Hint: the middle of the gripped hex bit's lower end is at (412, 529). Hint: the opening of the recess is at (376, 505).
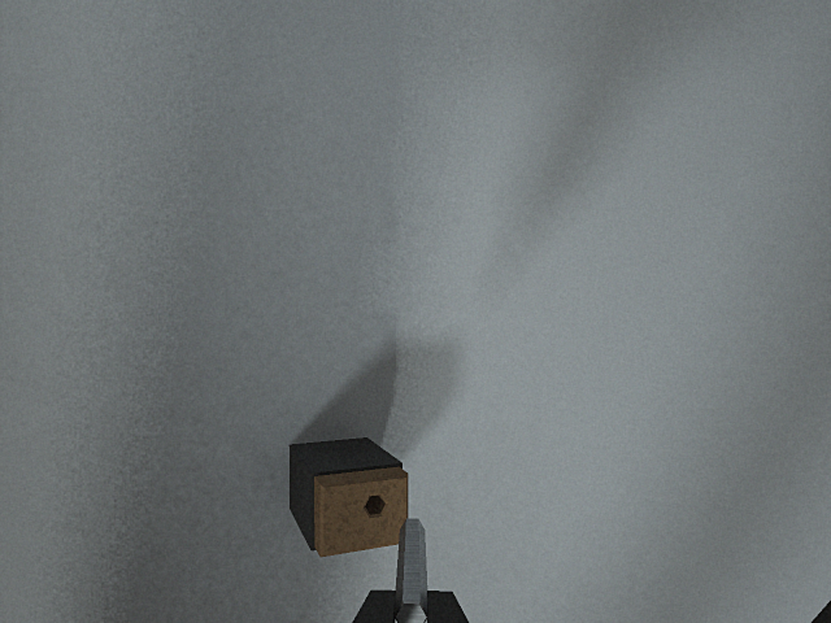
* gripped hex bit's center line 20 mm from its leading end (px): (412, 558)
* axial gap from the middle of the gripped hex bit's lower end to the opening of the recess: 34.1 mm
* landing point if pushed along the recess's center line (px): (375, 493)
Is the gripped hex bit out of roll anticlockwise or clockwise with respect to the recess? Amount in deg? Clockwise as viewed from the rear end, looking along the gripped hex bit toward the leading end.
1° clockwise
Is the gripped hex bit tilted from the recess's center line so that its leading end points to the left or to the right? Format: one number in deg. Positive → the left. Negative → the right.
-22
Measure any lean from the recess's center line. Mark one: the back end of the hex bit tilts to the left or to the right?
left
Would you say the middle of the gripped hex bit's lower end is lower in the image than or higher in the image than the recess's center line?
higher
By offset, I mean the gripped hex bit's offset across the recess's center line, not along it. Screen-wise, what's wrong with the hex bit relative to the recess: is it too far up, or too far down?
It's too far up on the screen.
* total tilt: 22°
